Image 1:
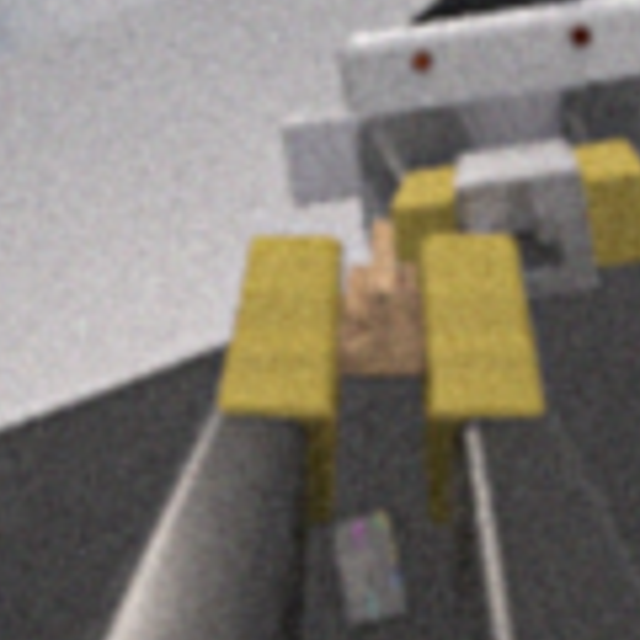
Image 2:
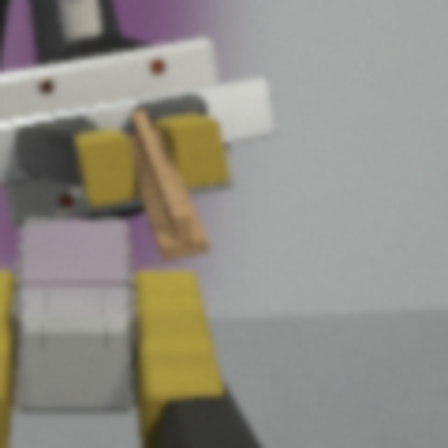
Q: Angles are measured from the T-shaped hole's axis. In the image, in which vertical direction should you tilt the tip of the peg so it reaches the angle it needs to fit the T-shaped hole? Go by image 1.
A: Up

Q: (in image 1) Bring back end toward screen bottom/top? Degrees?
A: Toward screen bottom, 3°

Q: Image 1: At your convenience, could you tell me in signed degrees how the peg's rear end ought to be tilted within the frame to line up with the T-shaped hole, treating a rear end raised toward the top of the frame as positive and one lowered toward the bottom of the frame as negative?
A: -3°

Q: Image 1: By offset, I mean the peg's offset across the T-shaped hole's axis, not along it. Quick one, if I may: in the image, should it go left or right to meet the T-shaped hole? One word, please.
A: right

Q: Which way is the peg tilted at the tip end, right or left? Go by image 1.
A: Left

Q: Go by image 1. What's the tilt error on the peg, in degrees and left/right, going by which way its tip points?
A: 4° left

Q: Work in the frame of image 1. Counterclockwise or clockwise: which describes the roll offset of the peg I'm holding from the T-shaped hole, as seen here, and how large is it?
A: Clockwise, 9°.

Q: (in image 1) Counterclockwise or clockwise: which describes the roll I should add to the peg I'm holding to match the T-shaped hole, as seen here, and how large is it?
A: Counterclockwise, 9°.

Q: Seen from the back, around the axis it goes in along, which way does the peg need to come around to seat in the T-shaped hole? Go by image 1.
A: Counterclockwise
